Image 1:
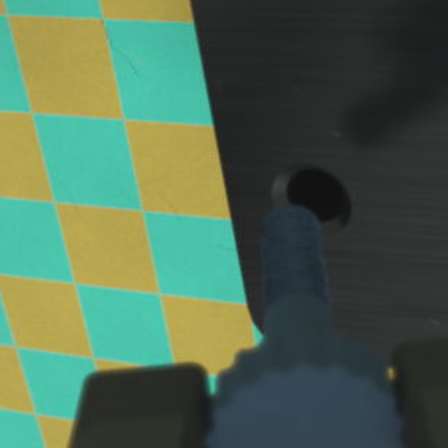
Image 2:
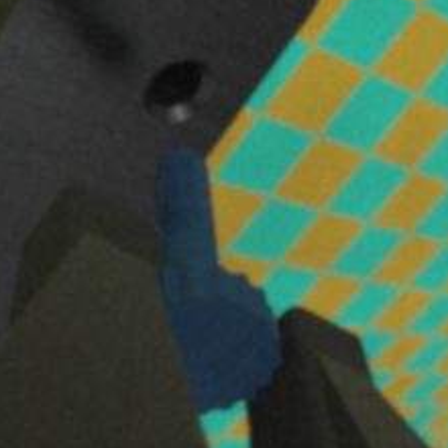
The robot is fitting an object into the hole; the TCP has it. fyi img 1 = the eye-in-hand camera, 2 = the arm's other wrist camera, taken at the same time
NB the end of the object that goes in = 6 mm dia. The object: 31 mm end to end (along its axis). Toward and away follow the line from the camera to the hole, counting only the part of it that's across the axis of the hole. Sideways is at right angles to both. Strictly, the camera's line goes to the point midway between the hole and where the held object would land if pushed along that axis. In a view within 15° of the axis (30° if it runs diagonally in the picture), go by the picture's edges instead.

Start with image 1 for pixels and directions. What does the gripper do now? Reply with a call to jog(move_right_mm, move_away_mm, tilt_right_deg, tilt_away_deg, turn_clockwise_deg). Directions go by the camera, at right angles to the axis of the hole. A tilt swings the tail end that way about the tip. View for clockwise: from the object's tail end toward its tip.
jog(0.1, 4.4, -18, 14, 0)
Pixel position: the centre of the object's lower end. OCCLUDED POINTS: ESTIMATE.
(291, 229)
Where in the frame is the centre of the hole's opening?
(311, 201)
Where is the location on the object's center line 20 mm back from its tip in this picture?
(300, 351)
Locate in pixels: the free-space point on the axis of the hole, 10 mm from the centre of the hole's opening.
(278, 249)
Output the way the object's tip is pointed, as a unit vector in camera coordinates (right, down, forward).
[-0.14, -0.43, 0.89]
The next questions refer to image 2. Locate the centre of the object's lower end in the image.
(182, 170)
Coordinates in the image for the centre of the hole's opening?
(179, 91)
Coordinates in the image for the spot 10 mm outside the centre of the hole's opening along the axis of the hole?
(211, 142)
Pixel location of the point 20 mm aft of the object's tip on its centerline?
(190, 280)
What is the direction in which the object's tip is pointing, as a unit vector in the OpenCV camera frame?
[-0.14, -0.43, 0.89]
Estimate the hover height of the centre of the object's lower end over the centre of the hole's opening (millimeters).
11.6
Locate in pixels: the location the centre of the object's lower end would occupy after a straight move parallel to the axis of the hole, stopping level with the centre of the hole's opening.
(148, 108)
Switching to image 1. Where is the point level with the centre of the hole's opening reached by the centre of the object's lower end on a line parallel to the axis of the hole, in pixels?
(328, 174)
